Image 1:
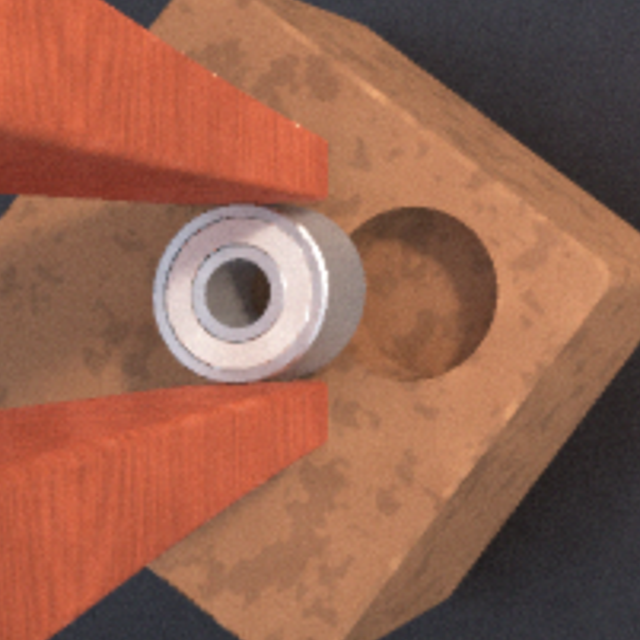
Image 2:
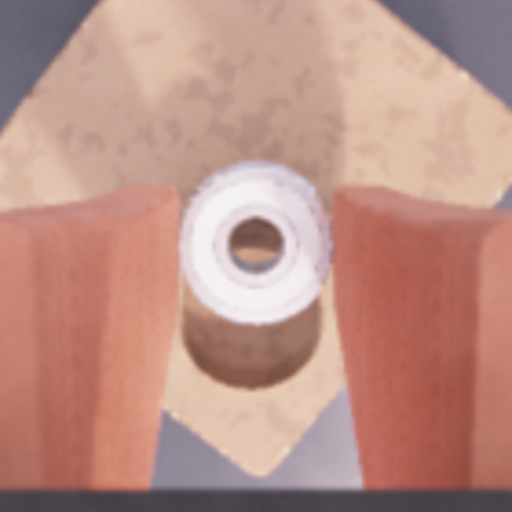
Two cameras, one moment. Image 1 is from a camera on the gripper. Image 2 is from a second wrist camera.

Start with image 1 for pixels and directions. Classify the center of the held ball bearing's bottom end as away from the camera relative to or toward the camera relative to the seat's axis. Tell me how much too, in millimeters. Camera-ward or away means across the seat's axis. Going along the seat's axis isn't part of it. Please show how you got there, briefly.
Image 1: leading end at (282, 291), seat at (411, 293)
Image 2: leading end at (255, 234), seat at (250, 320)
Let g be the gap along the axis, d the offset away from image 1's camera, and s the offset downward in image 1
s ≈ -0.7 mm
In image 1 it looks 12.6 mm out along the axis: 0.45 g + 0.89 d = 12.6
In image 2 it looks -10.6 mm out along the axis: 0.34 g - 0.94 d + 0.02 s = -10.6
Solving: g = 3.3 mm, d = 12.5 mm
Answer: Away, 12.5 mm
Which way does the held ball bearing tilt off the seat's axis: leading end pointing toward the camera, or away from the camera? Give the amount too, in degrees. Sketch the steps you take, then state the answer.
If it were straight, the held ball bearing would be seen about 31° from end-on
It's seen about 34° from end-on
Its rear end leans 34 - 31 = 3° away from the camera, so its leading end points toward the camera
Answer: Toward, 3°
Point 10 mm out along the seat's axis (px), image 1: (362, 295)
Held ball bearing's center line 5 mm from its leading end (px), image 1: (250, 292)
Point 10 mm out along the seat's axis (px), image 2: (250, 348)
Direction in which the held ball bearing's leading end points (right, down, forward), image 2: [0.00, -0.05, 1.00]
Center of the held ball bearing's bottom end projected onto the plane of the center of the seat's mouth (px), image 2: (255, 228)
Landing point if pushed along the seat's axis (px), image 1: (300, 291)
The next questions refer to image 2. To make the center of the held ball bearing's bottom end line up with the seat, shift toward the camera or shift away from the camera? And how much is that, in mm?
Away, 12.4 mm
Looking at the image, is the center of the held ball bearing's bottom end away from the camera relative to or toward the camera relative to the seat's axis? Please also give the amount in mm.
Toward, 12.4 mm
